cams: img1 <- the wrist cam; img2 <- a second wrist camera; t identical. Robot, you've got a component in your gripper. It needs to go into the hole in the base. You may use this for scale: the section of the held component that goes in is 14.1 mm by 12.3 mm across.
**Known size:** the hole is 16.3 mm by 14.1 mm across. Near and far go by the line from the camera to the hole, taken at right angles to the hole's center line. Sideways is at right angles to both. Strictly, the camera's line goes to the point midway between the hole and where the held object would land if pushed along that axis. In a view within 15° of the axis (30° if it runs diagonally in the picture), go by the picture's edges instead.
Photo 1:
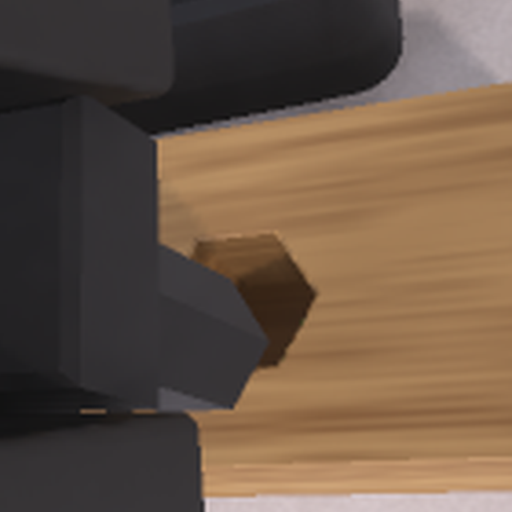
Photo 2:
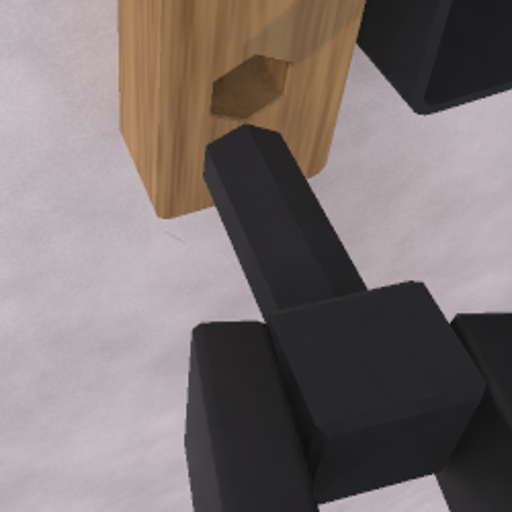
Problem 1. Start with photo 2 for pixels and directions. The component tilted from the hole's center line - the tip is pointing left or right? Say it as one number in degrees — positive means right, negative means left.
3
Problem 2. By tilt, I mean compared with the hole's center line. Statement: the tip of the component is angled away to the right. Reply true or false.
true
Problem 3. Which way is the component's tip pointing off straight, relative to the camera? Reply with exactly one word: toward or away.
away
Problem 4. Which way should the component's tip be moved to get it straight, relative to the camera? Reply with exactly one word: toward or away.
toward
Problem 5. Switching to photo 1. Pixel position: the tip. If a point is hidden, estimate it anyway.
(197, 347)
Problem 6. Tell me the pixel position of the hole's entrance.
(235, 301)
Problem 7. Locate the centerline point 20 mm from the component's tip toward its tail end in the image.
(106, 311)
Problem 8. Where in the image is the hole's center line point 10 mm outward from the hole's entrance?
(203, 274)
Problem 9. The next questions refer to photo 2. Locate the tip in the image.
(239, 152)
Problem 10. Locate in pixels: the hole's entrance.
(250, 89)
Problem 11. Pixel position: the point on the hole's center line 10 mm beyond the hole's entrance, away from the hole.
(278, 132)
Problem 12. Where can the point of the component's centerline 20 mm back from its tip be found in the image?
(292, 260)
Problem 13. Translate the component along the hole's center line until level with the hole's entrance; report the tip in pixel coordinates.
(210, 100)
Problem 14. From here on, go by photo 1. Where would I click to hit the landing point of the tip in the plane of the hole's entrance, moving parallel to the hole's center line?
(236, 373)
